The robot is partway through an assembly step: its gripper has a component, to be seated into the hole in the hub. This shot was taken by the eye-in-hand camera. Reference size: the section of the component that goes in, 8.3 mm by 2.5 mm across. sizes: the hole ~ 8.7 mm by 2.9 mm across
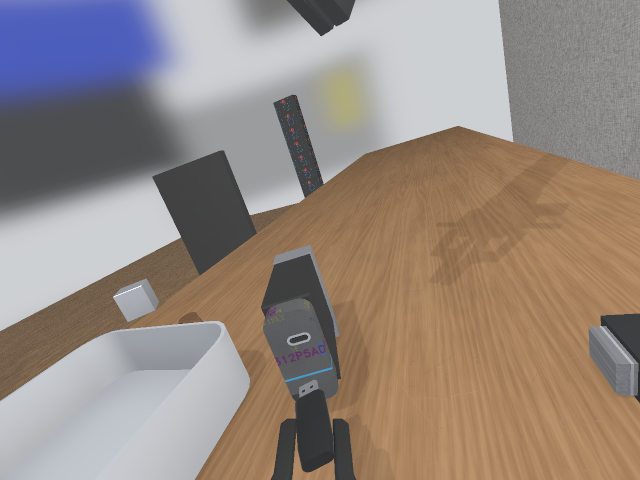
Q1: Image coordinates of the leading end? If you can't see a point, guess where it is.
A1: (308, 385)
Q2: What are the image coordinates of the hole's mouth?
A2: (298, 339)
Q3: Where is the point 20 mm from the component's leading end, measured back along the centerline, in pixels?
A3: (313, 427)
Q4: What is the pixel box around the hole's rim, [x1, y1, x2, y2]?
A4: [289, 334, 308, 343]
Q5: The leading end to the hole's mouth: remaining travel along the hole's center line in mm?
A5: 15.0 mm
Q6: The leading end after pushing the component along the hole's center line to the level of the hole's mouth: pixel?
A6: (308, 359)
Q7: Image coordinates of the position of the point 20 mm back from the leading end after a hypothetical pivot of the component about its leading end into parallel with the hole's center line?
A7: (307, 429)
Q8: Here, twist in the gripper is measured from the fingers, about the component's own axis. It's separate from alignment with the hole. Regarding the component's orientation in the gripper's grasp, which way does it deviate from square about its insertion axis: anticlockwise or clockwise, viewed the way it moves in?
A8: Anticlockwise
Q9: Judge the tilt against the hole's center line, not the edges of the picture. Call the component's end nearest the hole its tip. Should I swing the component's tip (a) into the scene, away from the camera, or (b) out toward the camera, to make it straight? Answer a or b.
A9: b
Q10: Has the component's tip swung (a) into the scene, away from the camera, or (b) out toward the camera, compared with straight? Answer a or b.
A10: a
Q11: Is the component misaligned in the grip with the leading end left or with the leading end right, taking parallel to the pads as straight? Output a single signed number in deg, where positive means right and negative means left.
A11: -8
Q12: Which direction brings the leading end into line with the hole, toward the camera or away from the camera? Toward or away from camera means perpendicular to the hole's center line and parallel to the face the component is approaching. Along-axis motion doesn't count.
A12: toward
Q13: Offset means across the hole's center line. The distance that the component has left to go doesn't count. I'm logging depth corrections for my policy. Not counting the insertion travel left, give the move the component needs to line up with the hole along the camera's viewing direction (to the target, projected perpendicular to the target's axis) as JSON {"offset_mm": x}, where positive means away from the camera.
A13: {"offset_mm": -11.1}
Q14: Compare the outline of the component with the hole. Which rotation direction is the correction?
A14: Clockwise
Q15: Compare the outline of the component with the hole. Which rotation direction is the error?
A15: Counterclockwise
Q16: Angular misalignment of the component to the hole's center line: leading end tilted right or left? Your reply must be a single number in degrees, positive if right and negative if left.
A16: -6
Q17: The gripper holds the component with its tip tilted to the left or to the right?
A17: The tip is tilted to the left.
